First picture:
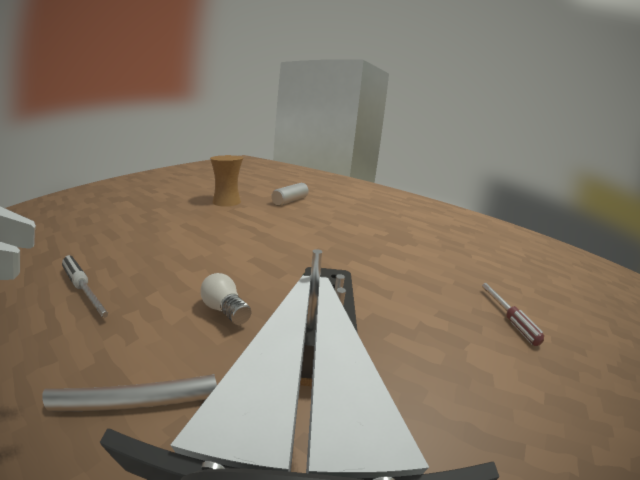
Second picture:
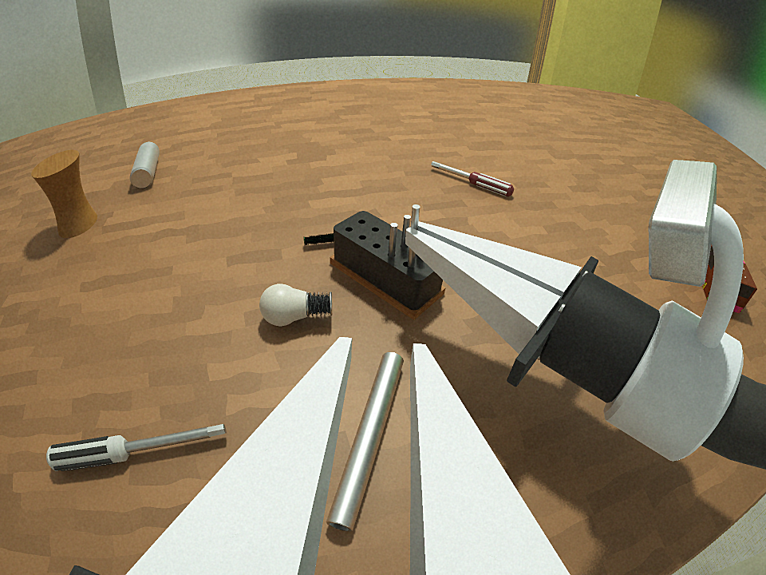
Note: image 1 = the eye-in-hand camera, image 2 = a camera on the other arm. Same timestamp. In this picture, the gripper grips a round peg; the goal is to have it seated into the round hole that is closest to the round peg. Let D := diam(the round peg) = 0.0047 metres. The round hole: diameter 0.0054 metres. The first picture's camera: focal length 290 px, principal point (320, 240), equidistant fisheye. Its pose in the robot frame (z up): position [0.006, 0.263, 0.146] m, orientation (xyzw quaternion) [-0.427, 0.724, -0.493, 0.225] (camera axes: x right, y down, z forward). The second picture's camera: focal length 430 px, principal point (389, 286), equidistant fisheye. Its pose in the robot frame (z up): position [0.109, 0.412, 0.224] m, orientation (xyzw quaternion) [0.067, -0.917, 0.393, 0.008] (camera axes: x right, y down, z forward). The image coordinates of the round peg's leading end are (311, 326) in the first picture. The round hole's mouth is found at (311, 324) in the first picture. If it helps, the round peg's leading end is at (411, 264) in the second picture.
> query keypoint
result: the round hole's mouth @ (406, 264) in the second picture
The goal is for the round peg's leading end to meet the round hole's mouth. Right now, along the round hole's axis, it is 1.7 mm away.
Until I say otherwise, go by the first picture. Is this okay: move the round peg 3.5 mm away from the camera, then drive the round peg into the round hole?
Yes. It's already straight, so go ahead.
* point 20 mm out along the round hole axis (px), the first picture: (314, 296)
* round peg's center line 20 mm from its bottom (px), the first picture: (313, 296)
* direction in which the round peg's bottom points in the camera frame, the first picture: [-0.08, 0.92, 0.39]
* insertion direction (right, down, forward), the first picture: [-0.10, 0.91, 0.41]
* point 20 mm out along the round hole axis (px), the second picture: (409, 240)
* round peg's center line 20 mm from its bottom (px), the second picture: (413, 241)
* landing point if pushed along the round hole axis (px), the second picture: (410, 266)
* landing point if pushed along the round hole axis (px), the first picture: (310, 328)
